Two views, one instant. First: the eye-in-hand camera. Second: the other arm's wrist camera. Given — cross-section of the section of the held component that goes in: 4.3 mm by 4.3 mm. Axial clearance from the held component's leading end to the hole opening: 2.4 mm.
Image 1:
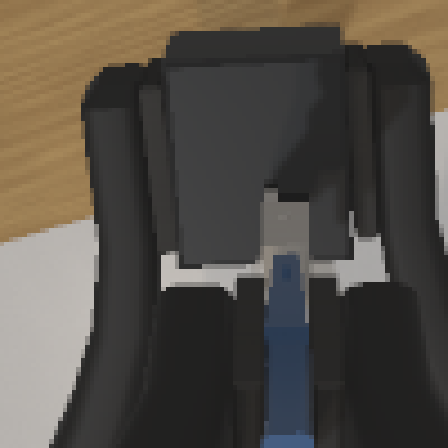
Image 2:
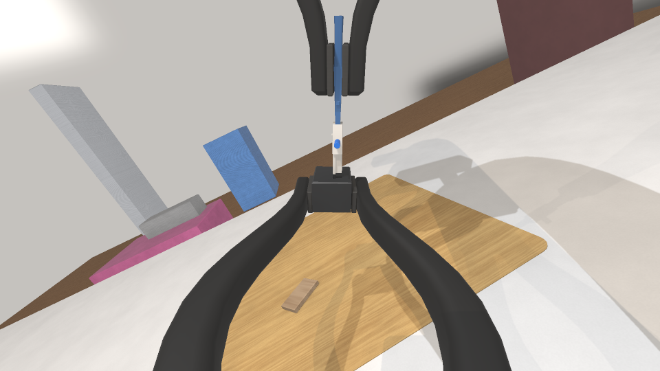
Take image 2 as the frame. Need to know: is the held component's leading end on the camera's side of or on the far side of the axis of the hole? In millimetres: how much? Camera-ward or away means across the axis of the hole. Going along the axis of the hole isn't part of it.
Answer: 0 mm
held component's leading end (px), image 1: (286, 209)
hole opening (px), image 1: (286, 202)
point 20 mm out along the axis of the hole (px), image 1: (287, 262)
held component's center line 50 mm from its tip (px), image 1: (288, 395)
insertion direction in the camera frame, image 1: [0.00, -0.36, 0.93]
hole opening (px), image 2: (337, 176)
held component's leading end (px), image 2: (337, 172)
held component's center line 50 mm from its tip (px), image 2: (338, 58)
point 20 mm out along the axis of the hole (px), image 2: (337, 136)
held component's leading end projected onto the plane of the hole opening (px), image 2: (337, 177)
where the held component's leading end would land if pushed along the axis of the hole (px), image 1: (286, 202)
